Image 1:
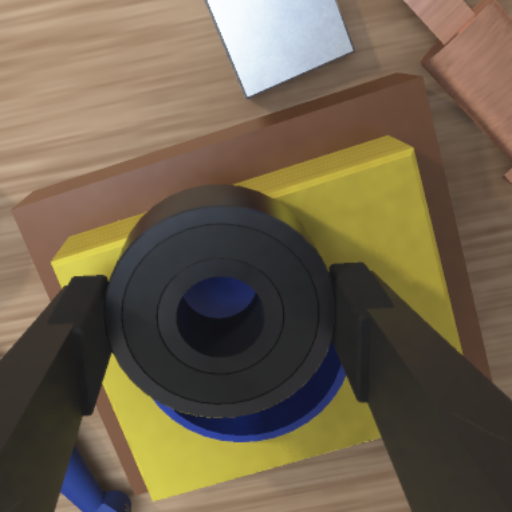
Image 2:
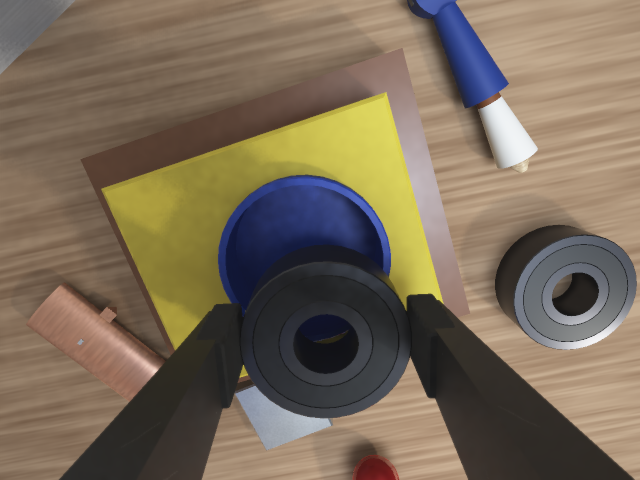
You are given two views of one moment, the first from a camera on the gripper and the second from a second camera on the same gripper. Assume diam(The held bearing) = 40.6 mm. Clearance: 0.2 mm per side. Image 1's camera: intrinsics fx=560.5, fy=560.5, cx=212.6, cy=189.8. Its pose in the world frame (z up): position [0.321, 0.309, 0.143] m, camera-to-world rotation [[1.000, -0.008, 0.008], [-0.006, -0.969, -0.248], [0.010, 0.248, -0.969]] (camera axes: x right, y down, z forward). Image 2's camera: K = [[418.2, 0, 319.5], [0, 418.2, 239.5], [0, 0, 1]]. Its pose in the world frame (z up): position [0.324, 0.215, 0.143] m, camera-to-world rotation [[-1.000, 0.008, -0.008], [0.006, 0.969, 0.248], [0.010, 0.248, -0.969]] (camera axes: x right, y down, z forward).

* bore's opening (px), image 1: (244, 350)
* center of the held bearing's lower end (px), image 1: (218, 282)
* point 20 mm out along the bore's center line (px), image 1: (251, 411)
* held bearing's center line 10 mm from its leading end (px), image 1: (219, 305)
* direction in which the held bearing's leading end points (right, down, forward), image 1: [-0.01, -0.25, 0.97]
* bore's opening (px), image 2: (304, 263)
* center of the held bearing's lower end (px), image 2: (324, 317)
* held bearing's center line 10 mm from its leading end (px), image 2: (325, 334)
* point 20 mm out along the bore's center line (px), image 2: (302, 292)
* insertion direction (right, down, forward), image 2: [-0.01, -0.25, 0.97]
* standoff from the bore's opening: 0.1 mm
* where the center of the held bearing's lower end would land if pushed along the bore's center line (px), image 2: (324, 317)
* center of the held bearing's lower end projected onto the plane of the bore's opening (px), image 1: (218, 282)

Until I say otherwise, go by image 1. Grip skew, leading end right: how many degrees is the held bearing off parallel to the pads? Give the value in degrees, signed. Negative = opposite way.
0

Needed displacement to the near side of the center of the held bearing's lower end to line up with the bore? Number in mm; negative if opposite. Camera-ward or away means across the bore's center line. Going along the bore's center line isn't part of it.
-15.4

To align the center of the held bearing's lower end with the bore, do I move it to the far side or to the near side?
far side

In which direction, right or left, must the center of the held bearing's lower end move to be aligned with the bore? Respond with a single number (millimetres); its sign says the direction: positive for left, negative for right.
-3.9

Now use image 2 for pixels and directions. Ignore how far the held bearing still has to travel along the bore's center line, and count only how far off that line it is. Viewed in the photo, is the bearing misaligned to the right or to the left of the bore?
Right

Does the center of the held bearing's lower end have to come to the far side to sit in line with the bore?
no

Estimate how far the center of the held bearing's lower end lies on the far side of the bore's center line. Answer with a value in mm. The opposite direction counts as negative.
15.0
